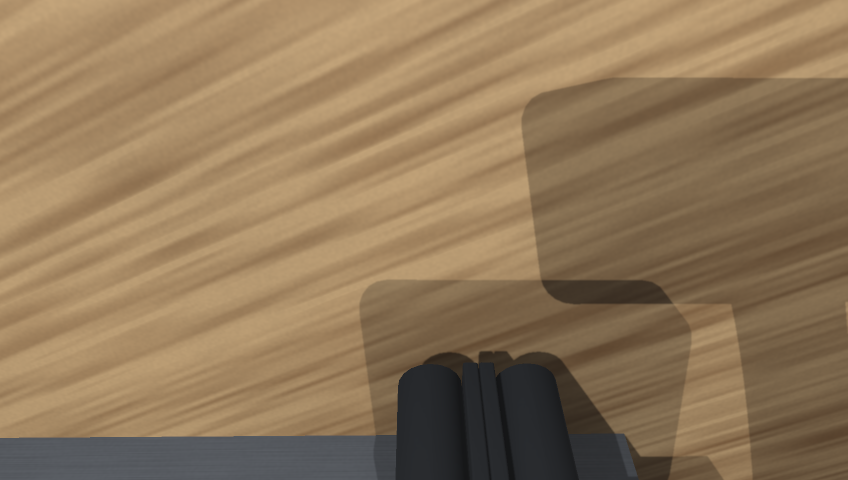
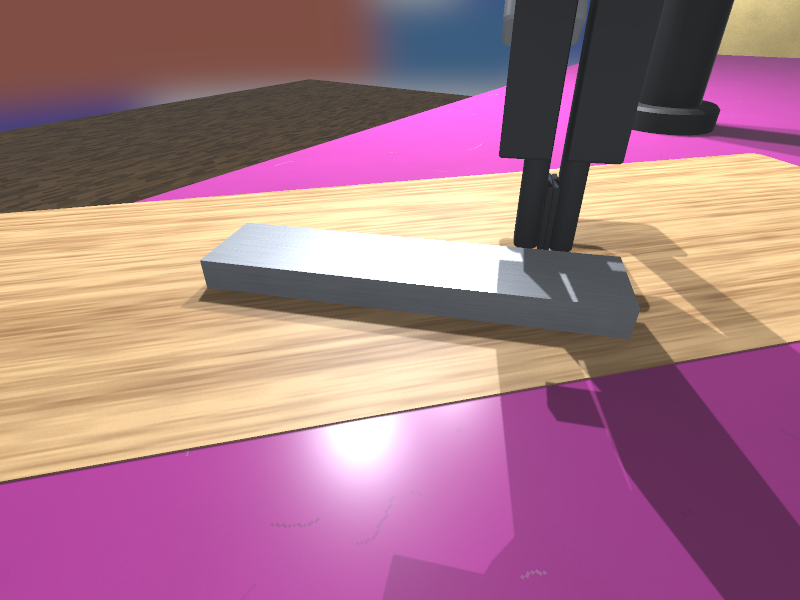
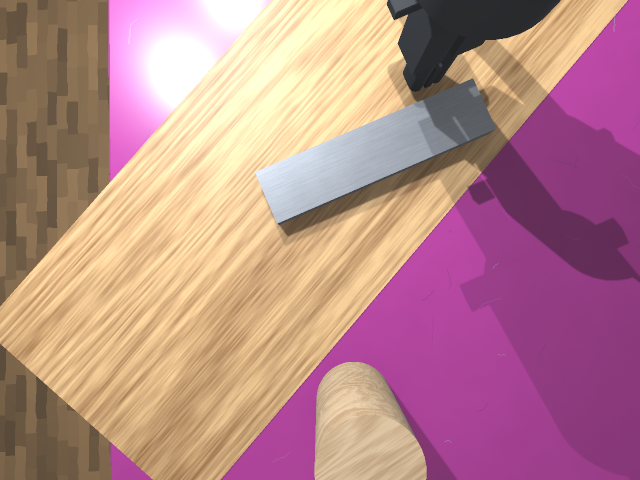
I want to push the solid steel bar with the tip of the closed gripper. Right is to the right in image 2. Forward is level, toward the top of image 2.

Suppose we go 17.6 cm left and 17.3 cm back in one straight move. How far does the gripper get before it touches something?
About 1.0 cm
